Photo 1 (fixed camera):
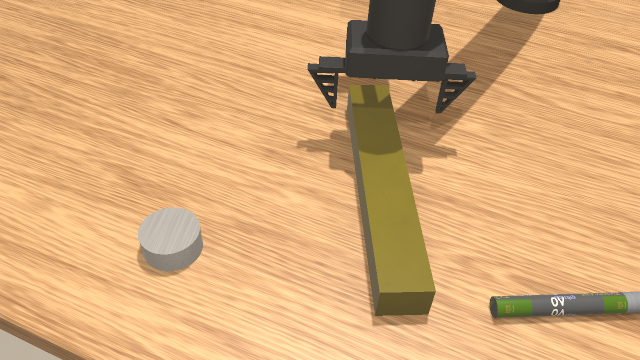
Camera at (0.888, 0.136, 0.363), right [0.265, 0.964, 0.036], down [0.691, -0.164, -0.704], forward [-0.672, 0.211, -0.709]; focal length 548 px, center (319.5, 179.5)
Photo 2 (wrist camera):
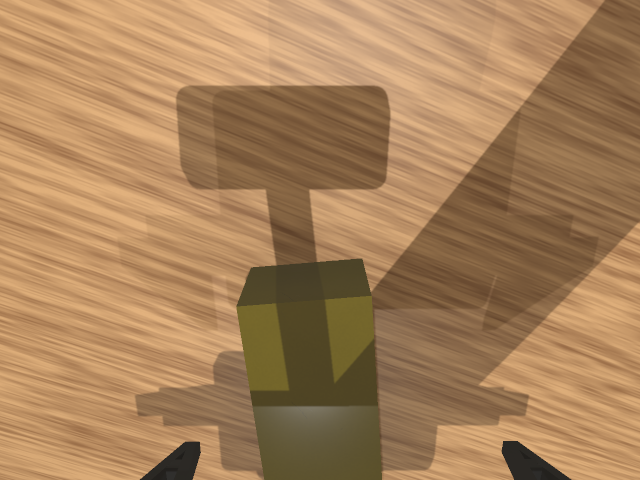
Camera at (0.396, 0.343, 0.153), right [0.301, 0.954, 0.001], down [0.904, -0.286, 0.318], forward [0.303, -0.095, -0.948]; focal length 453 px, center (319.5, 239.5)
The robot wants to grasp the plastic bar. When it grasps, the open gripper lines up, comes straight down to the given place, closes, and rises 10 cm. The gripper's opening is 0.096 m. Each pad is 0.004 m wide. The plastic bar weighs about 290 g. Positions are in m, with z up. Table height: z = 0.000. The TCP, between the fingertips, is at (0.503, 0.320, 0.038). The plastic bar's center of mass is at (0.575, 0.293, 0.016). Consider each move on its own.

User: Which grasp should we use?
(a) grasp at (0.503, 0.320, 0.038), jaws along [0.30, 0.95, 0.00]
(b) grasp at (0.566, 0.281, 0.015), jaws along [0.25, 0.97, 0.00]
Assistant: (b)
